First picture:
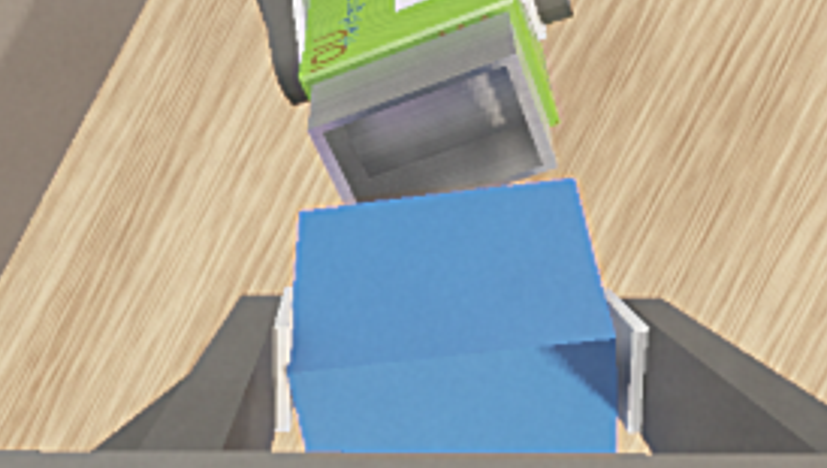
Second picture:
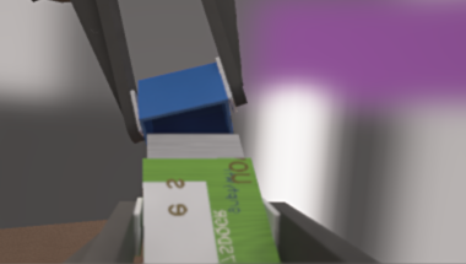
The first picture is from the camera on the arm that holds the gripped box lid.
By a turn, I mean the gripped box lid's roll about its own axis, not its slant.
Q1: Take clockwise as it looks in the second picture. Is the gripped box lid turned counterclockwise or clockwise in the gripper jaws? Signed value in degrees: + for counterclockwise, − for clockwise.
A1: -9

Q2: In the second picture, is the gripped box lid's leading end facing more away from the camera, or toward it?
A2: toward

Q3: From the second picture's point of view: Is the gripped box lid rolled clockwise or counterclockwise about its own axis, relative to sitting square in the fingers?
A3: clockwise

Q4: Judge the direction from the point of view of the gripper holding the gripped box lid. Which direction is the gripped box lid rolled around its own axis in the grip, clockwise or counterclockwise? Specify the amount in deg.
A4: counterclockwise, 9°
